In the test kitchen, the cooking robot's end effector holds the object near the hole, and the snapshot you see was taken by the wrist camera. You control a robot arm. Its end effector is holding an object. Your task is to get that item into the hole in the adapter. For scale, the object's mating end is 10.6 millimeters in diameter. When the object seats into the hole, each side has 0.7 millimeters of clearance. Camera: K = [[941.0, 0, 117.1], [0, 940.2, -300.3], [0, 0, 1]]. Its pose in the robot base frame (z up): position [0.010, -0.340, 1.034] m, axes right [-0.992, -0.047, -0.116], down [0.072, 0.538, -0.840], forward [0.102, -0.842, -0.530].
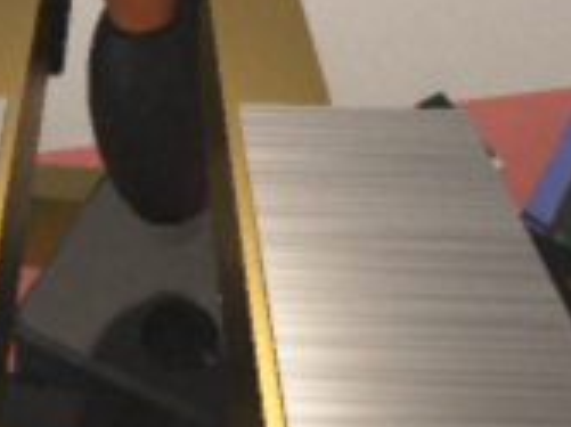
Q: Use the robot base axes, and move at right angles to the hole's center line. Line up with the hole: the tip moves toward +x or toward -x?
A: -x

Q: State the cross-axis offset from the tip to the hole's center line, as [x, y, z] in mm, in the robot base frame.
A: [-1.7, 8.3, 2.4]

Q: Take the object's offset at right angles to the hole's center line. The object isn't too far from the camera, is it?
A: Yes, it is.

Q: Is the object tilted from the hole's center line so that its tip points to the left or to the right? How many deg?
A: Right, 9°

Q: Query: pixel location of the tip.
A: (173, 220)

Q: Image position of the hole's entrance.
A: (181, 335)

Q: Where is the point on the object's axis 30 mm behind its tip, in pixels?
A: (149, 55)

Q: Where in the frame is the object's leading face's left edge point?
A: (141, 221)

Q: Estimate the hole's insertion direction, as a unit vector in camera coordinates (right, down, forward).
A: [-0.02, 0.96, 0.26]

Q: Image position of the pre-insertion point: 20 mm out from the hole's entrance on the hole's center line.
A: (185, 226)

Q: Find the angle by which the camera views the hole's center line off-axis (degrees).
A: 41°

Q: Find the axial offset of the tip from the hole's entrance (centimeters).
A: 1.3 cm

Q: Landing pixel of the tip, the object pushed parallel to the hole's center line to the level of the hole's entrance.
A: (171, 285)
